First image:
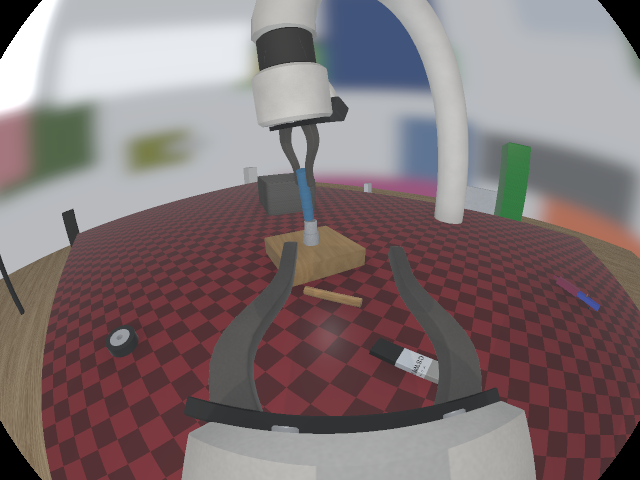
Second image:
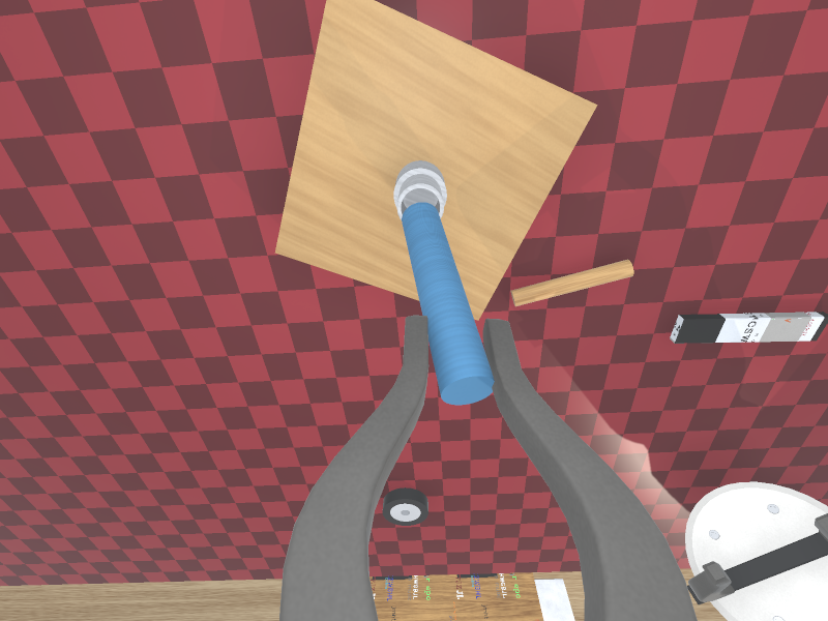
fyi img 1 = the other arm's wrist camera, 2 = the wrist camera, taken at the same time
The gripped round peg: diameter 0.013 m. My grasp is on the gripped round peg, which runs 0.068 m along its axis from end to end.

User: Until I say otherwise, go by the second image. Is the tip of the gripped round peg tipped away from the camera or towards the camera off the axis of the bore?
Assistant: towards

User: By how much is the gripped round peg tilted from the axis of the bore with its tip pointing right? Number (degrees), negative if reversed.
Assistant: -9

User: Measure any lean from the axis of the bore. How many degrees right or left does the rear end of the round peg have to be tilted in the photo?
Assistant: 9° left.

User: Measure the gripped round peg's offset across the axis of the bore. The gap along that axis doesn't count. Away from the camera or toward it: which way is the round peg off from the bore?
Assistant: away

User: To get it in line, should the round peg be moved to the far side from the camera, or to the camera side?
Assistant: To the camera side, 2.4 mm.

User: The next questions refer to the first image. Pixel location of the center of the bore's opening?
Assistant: (310, 220)

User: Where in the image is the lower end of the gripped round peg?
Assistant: (309, 217)

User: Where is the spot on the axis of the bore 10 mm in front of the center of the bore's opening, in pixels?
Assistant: (310, 213)

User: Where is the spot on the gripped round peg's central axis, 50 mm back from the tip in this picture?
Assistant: (303, 184)

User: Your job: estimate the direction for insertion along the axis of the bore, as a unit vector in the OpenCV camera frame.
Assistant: [0.02, 0.92, 0.38]

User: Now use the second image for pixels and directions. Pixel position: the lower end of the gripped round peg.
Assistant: (420, 218)

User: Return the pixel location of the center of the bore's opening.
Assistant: (420, 208)

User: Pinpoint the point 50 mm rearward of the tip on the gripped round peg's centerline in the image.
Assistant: (451, 330)

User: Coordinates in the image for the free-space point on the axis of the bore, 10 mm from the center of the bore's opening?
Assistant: (420, 216)

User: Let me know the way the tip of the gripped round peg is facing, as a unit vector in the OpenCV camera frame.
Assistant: [-0.15, -0.74, 0.65]

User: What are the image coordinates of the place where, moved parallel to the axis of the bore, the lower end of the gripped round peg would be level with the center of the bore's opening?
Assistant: (420, 214)

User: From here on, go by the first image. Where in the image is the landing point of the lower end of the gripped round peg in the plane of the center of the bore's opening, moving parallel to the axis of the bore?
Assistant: (309, 220)
